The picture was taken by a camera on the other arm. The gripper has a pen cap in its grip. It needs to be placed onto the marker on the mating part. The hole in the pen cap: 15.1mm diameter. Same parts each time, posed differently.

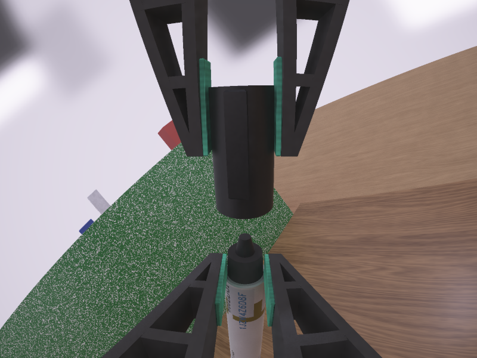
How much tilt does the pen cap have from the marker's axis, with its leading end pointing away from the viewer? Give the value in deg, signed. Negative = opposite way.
0

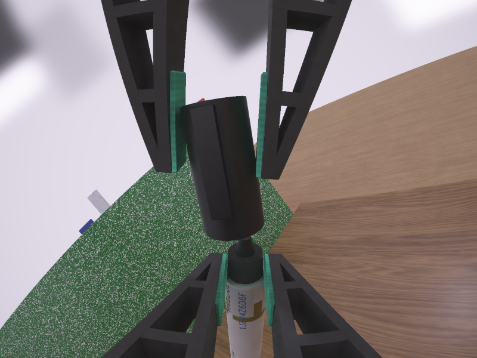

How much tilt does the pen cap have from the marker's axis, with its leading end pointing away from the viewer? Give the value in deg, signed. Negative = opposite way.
-7

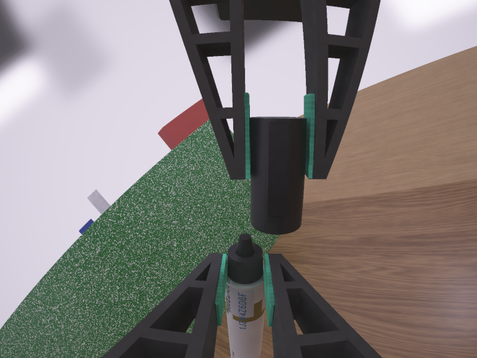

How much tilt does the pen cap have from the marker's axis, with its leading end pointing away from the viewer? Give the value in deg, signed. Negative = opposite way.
-5

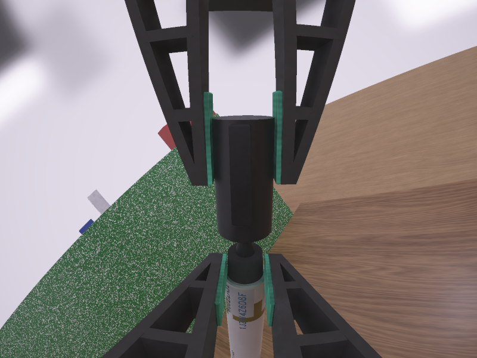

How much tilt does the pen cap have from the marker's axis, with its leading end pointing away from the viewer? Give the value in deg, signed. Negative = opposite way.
-3

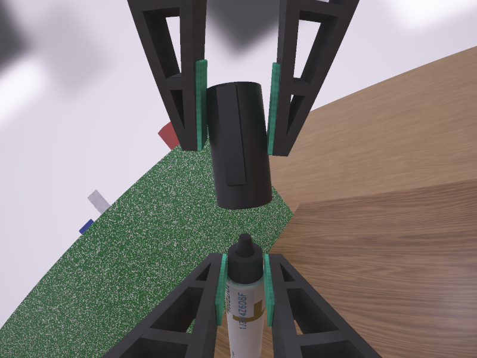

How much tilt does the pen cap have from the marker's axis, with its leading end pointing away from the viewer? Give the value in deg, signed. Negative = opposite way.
-13

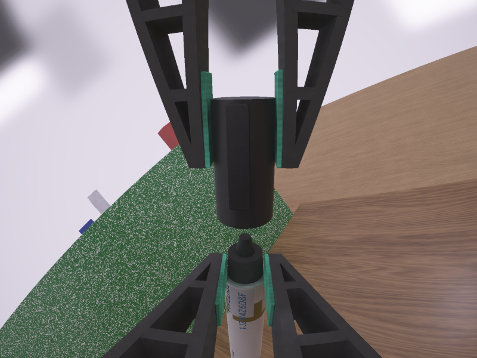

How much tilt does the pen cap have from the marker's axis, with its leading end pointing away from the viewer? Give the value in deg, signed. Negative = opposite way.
0

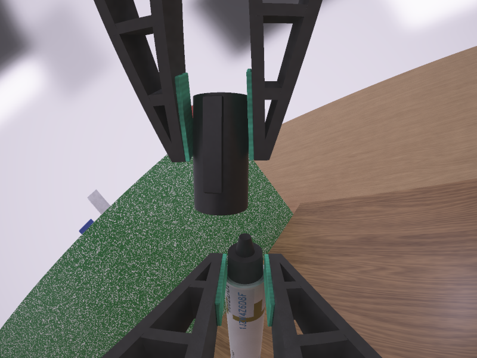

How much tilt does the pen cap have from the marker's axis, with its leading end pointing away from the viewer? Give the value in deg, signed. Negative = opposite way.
-11

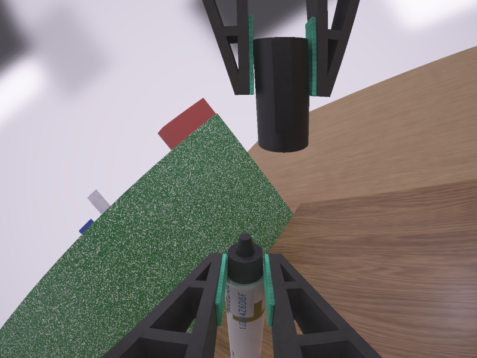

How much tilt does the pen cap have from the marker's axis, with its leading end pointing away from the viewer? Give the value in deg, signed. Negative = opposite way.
6
